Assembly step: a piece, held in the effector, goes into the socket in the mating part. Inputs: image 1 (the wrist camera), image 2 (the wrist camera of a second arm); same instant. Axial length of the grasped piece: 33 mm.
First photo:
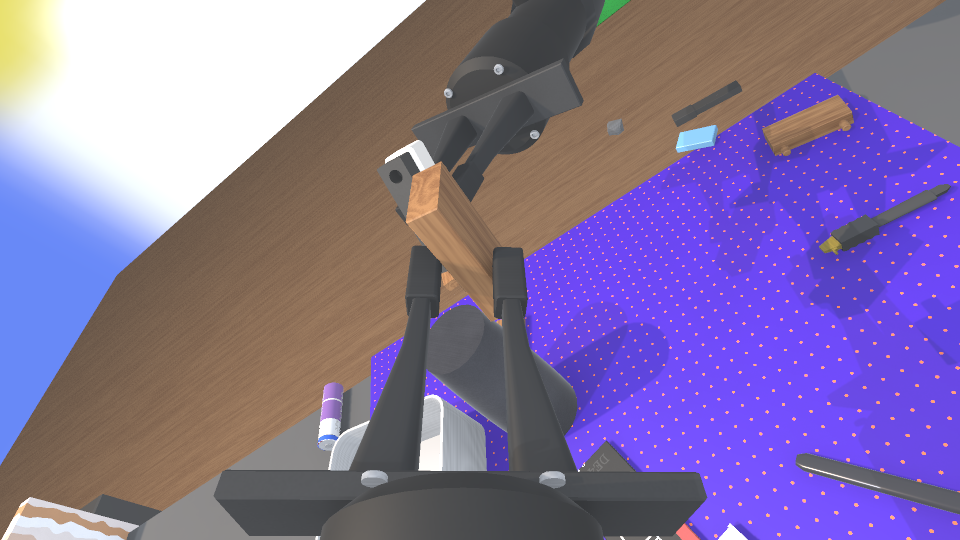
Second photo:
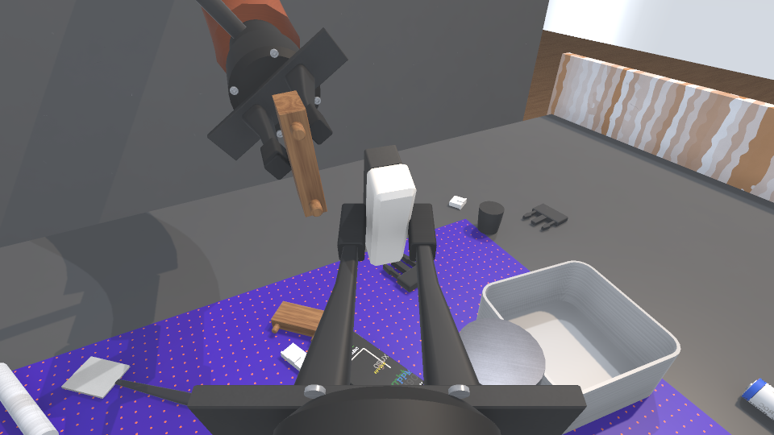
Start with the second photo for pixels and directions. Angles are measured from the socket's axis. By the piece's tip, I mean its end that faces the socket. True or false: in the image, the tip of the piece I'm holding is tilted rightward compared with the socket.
True

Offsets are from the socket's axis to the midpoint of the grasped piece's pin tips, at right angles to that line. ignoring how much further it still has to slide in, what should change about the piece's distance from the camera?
make it farther

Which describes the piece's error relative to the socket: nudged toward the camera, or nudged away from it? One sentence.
It's nudged toward the camera.

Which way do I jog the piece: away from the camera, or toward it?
away

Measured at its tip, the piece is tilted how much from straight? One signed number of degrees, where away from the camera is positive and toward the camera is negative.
-20.7°

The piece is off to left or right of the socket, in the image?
Left

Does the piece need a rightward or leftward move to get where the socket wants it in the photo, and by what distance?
Rightward, 27.5 mm

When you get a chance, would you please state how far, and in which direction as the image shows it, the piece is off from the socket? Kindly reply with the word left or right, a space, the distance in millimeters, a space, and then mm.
left 27.5 mm
